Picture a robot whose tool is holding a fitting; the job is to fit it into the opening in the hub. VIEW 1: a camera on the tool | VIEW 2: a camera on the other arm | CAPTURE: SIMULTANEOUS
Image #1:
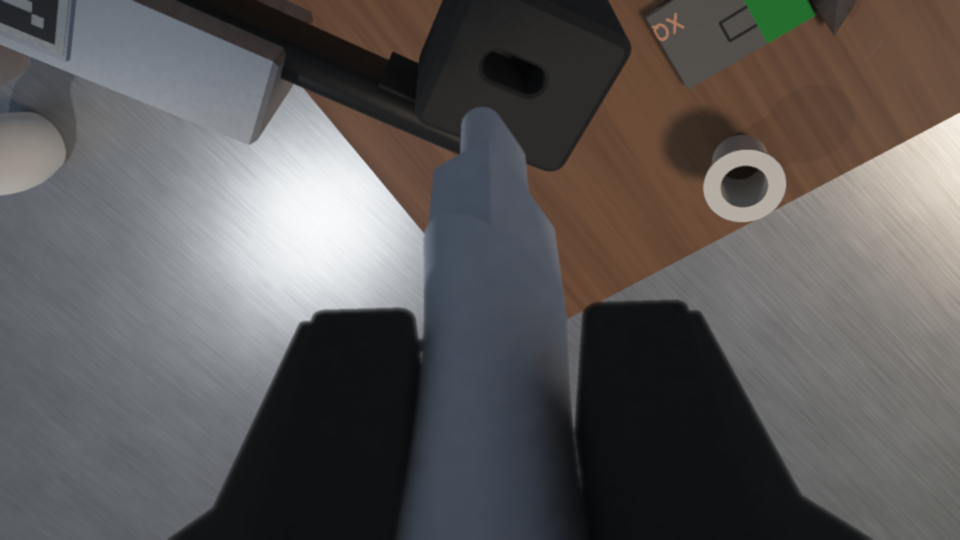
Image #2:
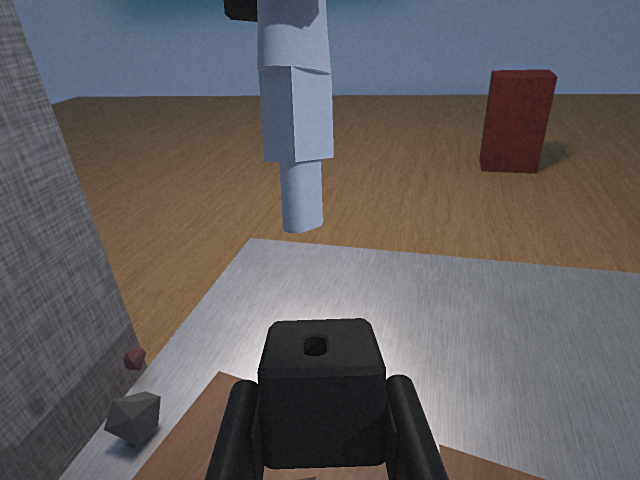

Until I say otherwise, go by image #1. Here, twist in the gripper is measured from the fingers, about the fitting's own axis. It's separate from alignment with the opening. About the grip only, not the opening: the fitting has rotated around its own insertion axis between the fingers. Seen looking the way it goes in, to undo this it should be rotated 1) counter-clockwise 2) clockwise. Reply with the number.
2
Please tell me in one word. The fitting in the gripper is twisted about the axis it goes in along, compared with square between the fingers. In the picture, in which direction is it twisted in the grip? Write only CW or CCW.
CCW
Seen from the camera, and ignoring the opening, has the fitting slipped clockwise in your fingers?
No
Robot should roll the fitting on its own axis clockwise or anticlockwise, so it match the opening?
anticlockwise
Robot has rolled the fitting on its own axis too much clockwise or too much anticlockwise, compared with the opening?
clockwise
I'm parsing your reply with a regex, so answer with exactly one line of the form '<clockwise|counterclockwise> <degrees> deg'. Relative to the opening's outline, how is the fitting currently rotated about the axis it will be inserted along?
clockwise 32.2 deg
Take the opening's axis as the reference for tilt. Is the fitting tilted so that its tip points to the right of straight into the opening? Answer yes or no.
yes
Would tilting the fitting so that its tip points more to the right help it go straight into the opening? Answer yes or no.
no
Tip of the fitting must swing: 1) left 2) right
1
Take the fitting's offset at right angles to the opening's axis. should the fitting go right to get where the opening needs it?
yes
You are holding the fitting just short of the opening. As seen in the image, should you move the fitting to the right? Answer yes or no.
Yes
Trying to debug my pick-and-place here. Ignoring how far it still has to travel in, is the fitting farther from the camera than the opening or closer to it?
Closer
